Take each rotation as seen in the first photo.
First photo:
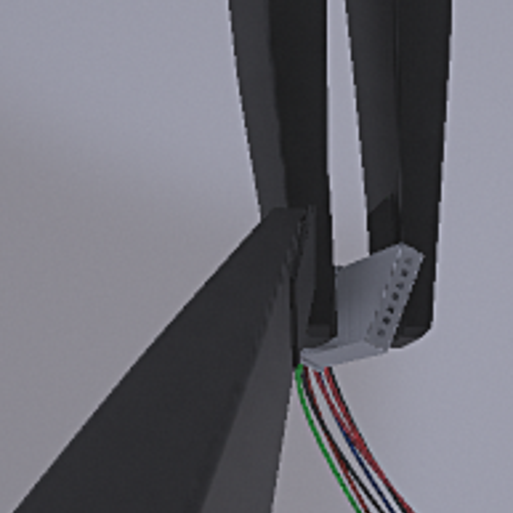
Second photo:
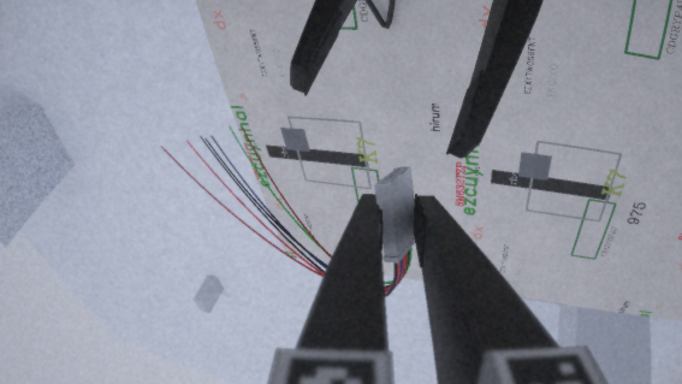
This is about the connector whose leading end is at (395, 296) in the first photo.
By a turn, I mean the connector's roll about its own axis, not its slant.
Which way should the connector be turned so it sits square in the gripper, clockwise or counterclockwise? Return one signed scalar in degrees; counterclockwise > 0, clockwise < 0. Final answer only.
25.5
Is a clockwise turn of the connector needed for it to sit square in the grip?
no
